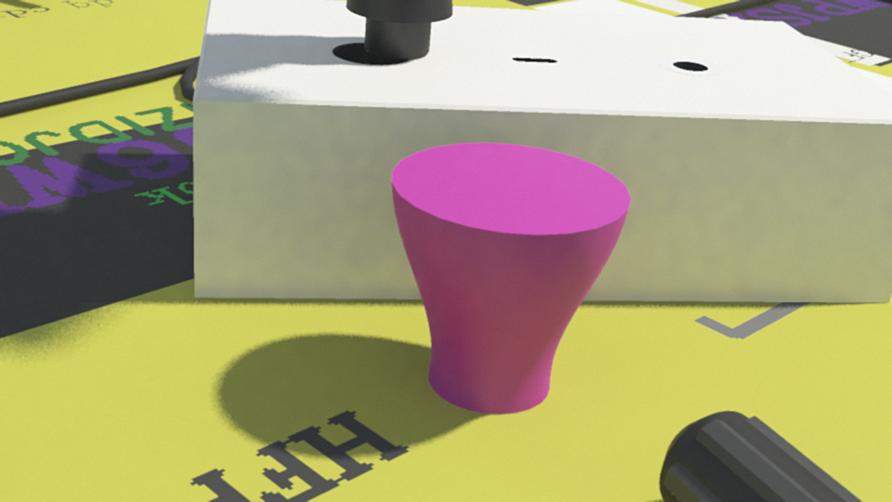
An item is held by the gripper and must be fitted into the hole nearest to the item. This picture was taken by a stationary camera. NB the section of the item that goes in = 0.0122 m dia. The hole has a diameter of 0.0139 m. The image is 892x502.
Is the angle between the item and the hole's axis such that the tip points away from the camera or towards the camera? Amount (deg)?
0 deg
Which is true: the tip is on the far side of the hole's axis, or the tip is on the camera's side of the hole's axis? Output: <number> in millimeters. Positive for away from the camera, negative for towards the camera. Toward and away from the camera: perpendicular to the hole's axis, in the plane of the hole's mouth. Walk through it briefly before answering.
Tip at (396, 50), hole at (372, 53)
Gap along the axis ≈ 0.2 mm
Pushed straight in, it lands at (396, 51)
Its miss has a component of 3.6 px away from the camera
Scale that way ≈ 1.49 px/mm
Offset = 3.6 / 1.49 = 2.4 mm
Answer: 2.4
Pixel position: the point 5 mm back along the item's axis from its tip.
(398, 24)
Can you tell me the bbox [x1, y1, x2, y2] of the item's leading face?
[365, 42, 427, 59]
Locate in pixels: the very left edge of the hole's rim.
(334, 50)
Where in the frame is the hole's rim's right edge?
(409, 56)
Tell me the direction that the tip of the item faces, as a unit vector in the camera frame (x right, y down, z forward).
[-0.08, 0.90, 0.42]
